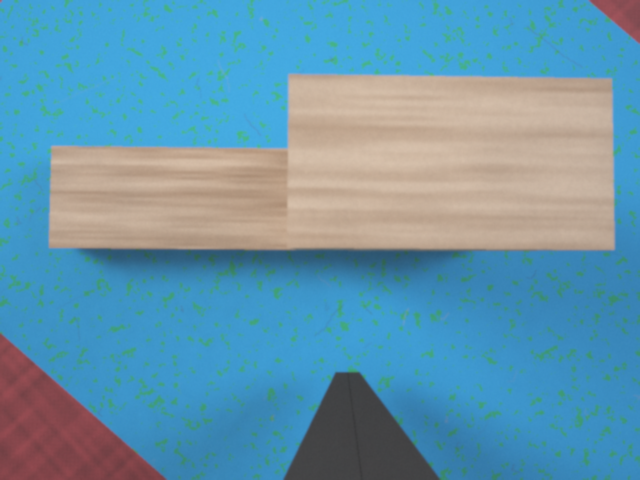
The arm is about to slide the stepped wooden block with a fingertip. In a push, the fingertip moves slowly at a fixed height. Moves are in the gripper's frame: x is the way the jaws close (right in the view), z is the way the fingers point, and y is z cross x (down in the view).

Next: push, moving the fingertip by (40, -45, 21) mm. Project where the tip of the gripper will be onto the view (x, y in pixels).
(461, 233)

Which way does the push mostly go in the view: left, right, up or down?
up

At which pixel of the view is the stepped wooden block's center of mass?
(355, 192)

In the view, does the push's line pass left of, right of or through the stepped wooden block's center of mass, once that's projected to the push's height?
Right of it

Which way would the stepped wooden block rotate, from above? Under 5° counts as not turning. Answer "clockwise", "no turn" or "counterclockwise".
counterclockwise

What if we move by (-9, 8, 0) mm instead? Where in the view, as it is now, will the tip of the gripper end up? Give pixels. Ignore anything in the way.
(320, 395)
